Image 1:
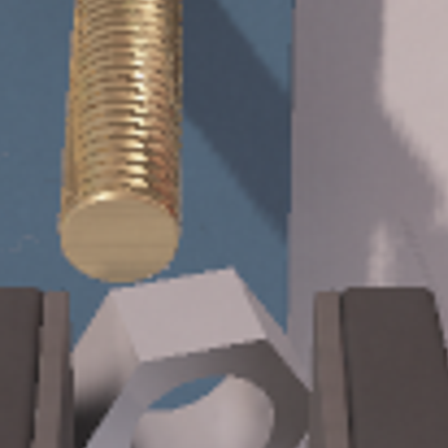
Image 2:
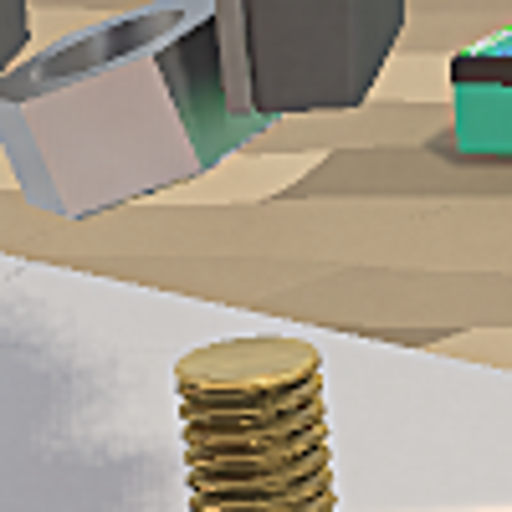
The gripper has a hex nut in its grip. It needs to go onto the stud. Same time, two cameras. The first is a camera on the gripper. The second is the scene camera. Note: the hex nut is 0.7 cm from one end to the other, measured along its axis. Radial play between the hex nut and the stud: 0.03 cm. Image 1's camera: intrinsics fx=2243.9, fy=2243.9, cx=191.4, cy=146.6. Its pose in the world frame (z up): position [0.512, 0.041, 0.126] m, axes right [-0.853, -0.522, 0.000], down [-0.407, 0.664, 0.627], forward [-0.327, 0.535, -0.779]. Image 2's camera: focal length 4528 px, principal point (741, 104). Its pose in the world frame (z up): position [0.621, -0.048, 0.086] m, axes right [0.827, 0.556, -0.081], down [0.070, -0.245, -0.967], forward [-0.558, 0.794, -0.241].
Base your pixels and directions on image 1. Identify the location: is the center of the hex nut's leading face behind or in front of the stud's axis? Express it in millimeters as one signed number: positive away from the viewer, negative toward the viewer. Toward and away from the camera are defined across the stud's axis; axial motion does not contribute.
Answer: -0.3
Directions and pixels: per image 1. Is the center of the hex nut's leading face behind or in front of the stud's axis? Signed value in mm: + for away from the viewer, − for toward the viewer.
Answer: -0.3
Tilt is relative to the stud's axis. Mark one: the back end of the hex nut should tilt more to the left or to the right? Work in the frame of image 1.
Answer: left
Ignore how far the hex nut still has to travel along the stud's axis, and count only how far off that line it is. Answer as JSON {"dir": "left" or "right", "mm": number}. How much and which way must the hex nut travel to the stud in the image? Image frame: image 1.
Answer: {"dir": "left", "mm": 3.4}
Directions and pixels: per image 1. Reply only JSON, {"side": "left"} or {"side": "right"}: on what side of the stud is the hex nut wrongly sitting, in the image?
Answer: {"side": "right"}
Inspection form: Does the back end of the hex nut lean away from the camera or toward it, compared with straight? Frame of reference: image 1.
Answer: The back end leans 3° toward the camera.
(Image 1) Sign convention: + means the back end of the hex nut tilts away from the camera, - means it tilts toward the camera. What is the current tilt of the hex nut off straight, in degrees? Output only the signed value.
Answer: -3
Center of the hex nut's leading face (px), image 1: (171, 357)
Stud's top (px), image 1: (119, 240)
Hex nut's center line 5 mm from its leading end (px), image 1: (194, 412)
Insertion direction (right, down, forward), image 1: [0.00, -0.63, 0.78]
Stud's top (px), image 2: (246, 356)
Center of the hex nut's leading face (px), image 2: (158, 162)
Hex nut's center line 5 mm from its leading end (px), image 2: (121, 76)
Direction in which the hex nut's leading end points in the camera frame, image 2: [0.36, 0.90, 0.25]
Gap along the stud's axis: 11.0 mm
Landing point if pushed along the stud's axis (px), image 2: (182, 362)
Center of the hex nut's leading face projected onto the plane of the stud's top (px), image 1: (172, 238)
